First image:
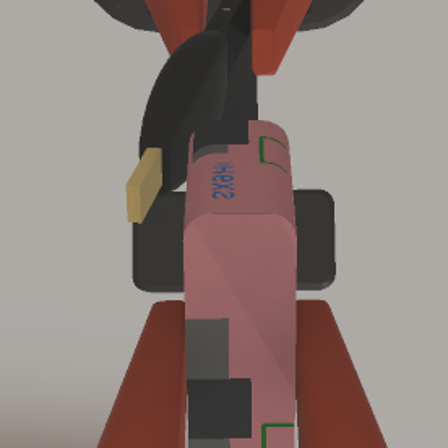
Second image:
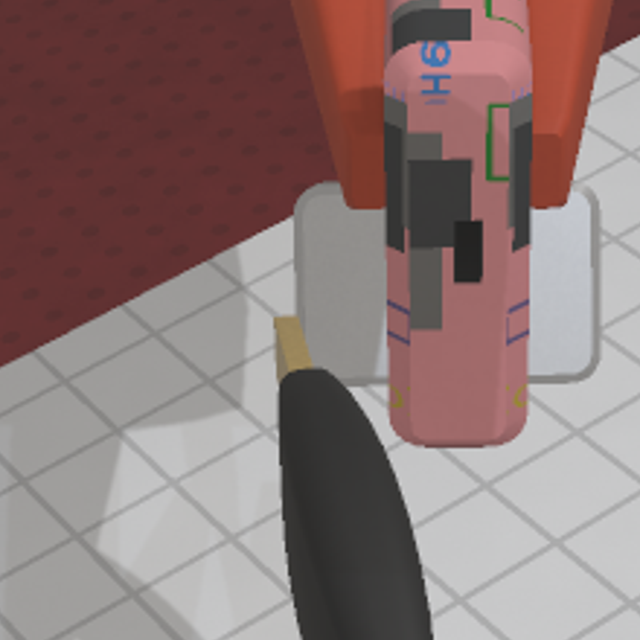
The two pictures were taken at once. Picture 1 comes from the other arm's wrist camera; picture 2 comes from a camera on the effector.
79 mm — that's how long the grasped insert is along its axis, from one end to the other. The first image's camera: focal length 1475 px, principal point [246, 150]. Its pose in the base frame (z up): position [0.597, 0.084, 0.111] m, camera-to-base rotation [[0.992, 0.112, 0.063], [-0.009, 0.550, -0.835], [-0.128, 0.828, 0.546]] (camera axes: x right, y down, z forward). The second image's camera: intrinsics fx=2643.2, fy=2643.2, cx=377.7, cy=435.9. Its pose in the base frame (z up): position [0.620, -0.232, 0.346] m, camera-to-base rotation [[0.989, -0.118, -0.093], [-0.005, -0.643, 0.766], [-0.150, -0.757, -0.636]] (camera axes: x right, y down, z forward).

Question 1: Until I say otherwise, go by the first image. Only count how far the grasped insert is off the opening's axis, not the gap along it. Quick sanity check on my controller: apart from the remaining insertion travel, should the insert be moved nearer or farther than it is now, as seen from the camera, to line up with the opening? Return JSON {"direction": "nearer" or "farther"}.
{"direction": "farther"}
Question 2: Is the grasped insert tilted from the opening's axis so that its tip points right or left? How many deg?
Left, 10.7°
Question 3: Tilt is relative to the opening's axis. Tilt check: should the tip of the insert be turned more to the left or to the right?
right
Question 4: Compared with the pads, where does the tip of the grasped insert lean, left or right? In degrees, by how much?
Left, 10.6°
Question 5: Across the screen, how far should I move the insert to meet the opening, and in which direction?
14.5 mm to the right
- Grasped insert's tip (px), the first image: [133, 204]
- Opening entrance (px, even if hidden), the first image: [246, 261]
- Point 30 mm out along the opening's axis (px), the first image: [244, 154]
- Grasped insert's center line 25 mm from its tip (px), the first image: [176, 126]
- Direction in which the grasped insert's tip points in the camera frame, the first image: [-0.18, 0.41, -0.89]
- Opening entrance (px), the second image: [467, 252]
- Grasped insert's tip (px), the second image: [286, 344]
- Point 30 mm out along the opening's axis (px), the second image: [473, 453]
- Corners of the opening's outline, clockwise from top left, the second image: [454, 221], [481, 221], [481, 282], [454, 282]
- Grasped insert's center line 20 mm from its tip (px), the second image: [325, 479]
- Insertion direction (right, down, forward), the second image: [0.02, -0.53, 0.85]
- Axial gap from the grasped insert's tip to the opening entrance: 9.3 mm
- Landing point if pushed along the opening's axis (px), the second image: [291, 286]
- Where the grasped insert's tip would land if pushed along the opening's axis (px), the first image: [128, 240]
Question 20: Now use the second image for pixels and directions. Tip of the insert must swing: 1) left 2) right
2
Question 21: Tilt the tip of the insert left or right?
Right
